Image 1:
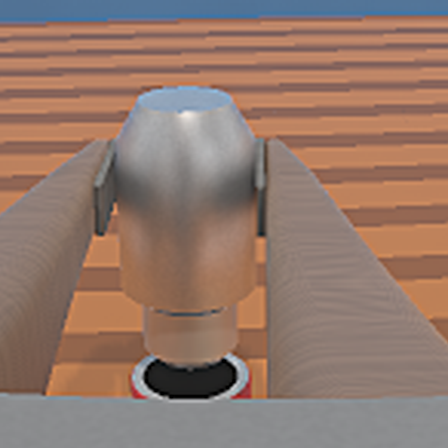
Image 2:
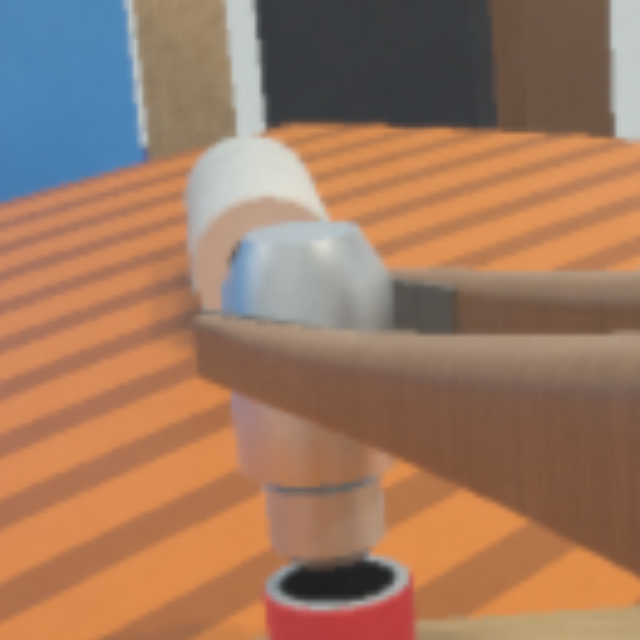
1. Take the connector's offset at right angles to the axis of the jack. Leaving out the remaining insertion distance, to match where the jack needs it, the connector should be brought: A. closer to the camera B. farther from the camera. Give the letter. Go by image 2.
A
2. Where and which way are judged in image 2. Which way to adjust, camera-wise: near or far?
Near.
